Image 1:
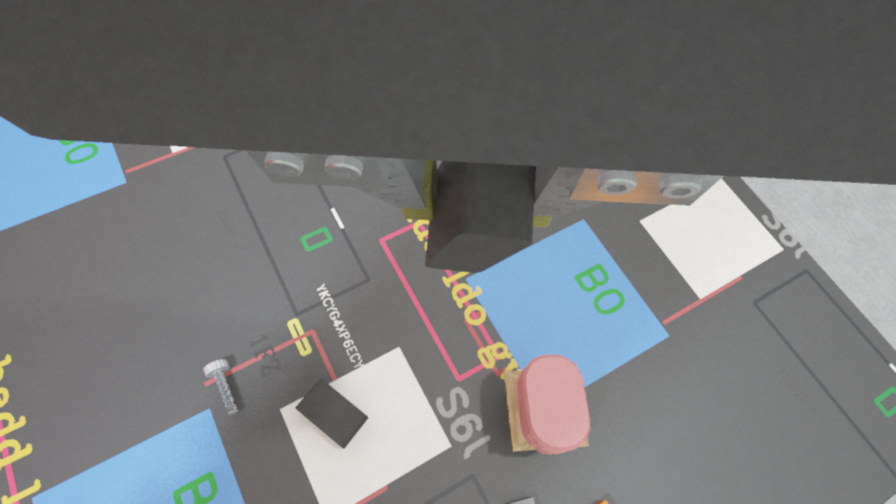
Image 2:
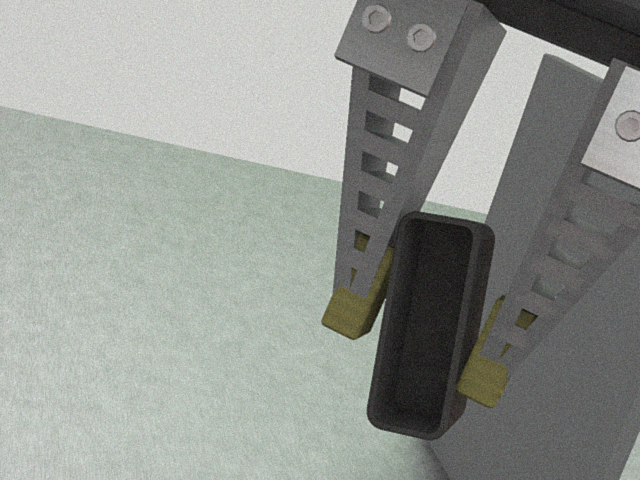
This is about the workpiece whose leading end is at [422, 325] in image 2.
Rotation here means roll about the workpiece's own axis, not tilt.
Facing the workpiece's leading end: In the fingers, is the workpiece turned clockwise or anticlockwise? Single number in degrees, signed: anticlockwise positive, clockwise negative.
15.0

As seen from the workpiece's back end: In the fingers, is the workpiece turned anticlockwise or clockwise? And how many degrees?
clockwise, 15.0°

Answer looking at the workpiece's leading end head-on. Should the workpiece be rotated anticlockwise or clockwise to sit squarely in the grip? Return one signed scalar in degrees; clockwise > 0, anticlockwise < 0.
15.0

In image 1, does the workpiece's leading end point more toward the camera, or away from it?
away
